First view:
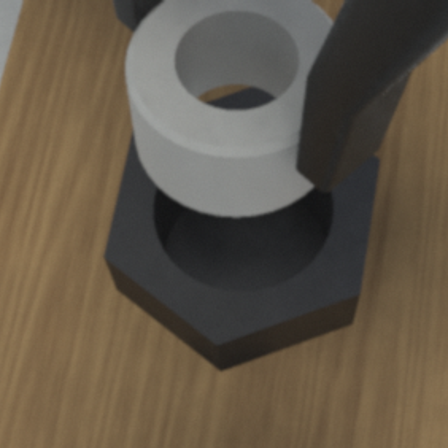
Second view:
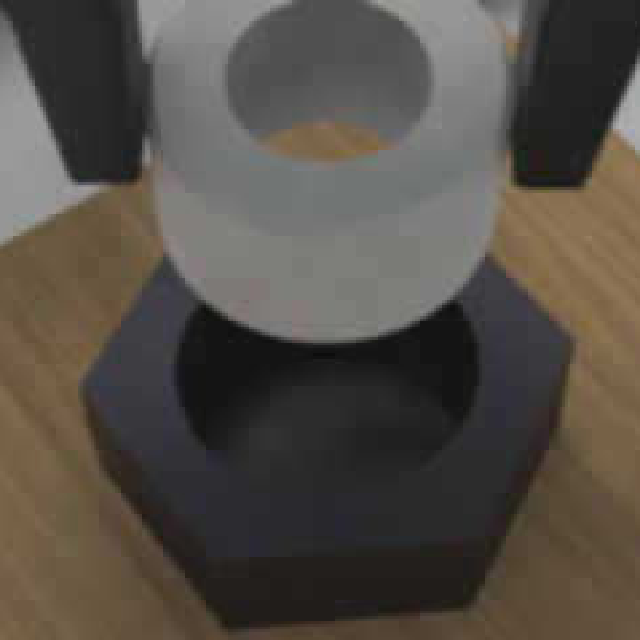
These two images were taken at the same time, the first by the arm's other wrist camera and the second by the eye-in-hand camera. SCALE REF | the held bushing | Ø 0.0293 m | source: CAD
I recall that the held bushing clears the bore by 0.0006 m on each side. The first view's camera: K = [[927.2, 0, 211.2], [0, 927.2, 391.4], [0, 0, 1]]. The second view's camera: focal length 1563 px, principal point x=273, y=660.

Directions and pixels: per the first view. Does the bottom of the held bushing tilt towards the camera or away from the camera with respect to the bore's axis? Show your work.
Bottom at x=236, y=129
10 mm back along its center line: x=236, y=82
If it were straight, that would be at x=233, y=88
The difference has a component of 5.5 px away from the camera
At about 6.43 px/mm, that's 5.5 / 6.43 = 0.9 mm
Its top leans asin(0.9 / 10) = 5° that way, so its bottom points towards the camera
Final answer: Towards
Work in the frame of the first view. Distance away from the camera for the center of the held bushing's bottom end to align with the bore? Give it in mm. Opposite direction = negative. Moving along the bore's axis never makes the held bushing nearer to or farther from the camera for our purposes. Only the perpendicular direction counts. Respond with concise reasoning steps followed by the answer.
The first view: bottom at x=236, y=129, bore at x=242, y=207
The second view: bottom at x=326, y=197, bore at x=326, y=364
Let g be the gap along the axis, d the offset away from the first view's camera, and s the offset to the right in the first view
s ≈ -0.4 mm
In the first view it looks 11.1 mm out along the axis: 0.46 g + 0.89 d = 11.1
In the second view it looks 14.1 mm out along the axis: 0.61 g - 0.55 d - 0.57 s = 14.1
Solving: g = 23.2 mm, d = 0.5 mm
Final answer: -0.5
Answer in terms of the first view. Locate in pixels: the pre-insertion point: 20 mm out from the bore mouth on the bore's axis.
x=239, y=143
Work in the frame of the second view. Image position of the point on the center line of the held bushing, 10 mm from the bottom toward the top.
x=327, y=117
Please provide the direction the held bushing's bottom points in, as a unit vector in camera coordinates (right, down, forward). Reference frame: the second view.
[0.02, 0.37, 0.93]
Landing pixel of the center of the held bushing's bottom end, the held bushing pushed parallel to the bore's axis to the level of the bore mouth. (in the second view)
x=331, y=363
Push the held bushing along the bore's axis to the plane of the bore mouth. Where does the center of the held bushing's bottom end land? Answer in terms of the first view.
x=240, y=206
